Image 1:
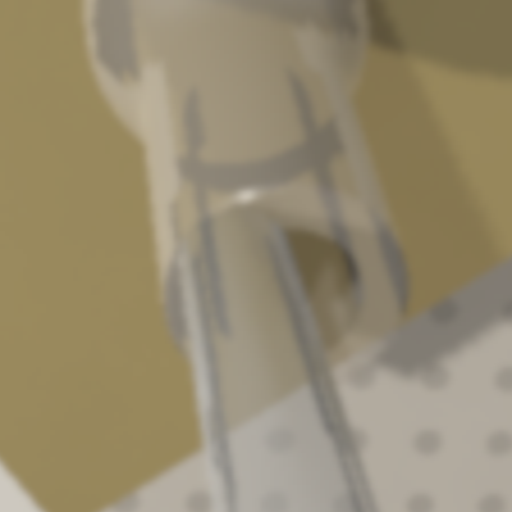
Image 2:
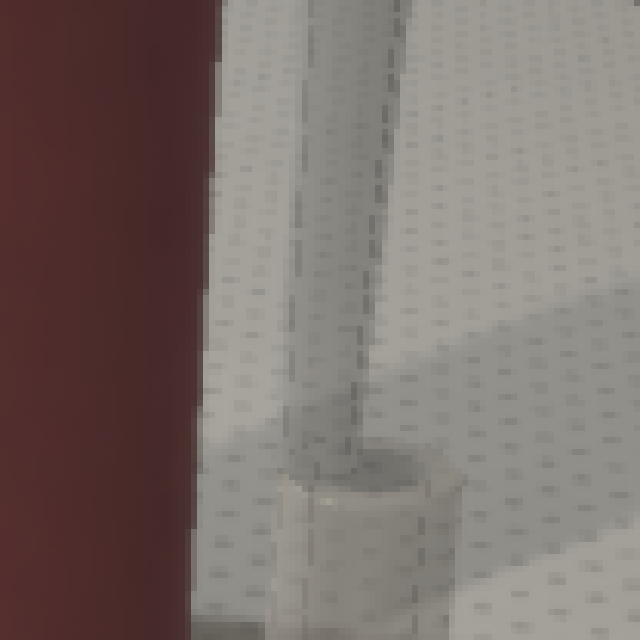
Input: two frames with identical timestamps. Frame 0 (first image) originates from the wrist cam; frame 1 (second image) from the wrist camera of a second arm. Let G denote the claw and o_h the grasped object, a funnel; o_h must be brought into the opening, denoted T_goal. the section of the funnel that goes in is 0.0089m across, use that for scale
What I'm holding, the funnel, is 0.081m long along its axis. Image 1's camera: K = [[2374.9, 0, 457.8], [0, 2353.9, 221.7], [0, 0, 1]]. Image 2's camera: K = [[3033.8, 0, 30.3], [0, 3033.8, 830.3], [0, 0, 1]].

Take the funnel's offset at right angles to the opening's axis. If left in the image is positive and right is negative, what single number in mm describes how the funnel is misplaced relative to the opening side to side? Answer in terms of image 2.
+4.7 mm
